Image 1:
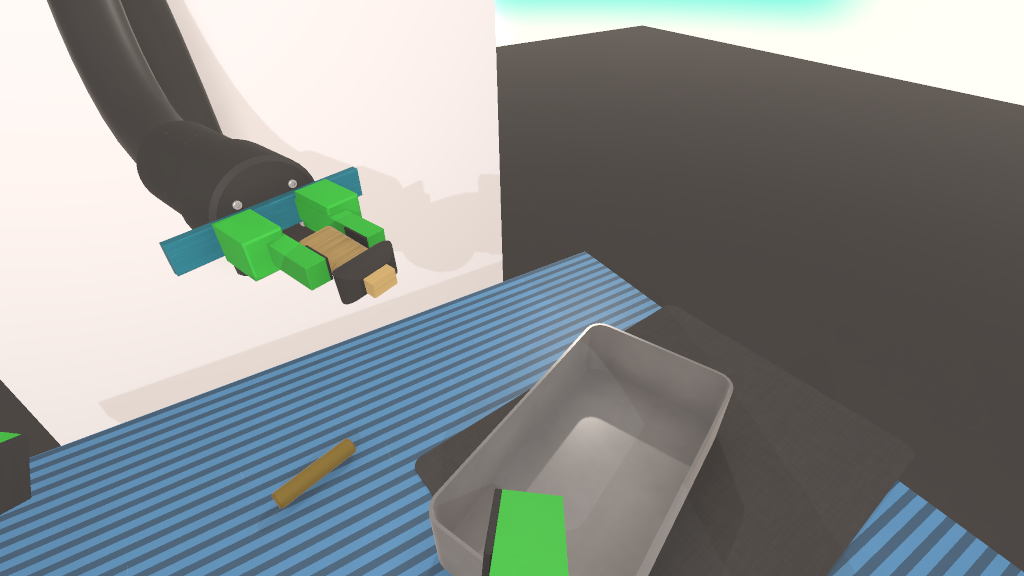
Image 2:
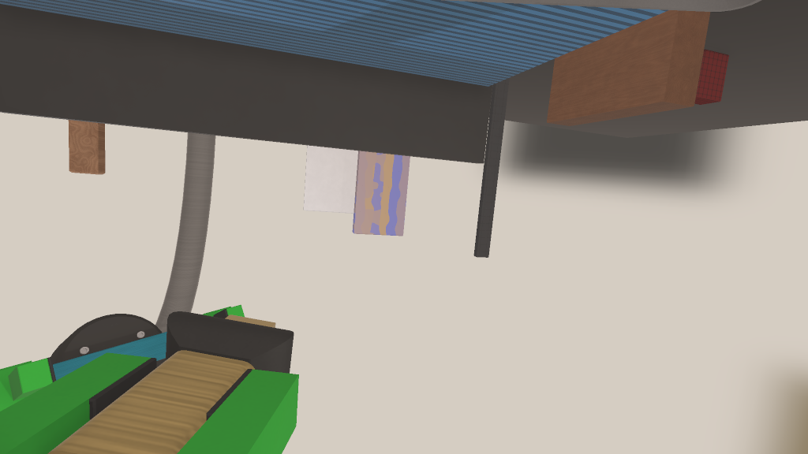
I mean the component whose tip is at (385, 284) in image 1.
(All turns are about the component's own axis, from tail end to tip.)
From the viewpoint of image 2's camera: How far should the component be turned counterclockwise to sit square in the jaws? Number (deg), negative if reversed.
4
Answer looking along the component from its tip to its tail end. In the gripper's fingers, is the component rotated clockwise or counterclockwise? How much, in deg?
Counterclockwise, 4 degrees
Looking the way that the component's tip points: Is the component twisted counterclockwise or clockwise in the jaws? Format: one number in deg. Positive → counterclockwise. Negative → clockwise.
-4
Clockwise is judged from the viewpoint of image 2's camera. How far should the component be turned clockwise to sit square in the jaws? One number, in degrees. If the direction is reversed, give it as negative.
-4
